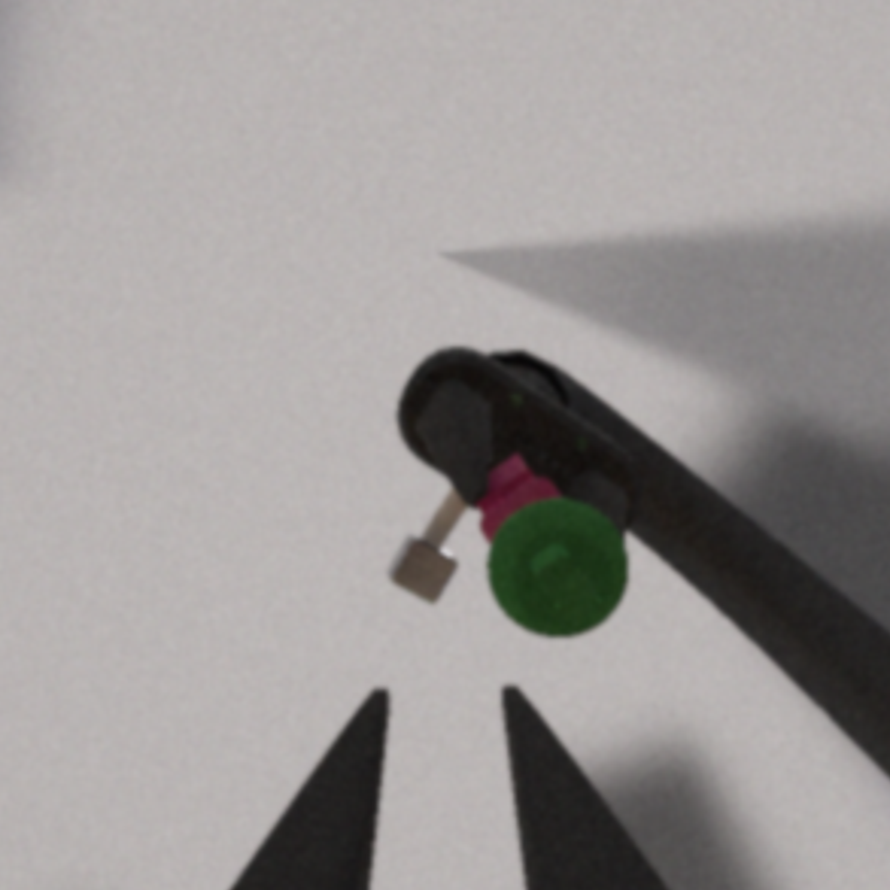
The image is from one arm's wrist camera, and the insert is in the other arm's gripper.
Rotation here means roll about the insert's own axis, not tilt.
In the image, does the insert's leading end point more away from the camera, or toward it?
Toward
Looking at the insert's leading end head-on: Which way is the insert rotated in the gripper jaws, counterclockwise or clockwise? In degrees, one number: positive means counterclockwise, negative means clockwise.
-21.7
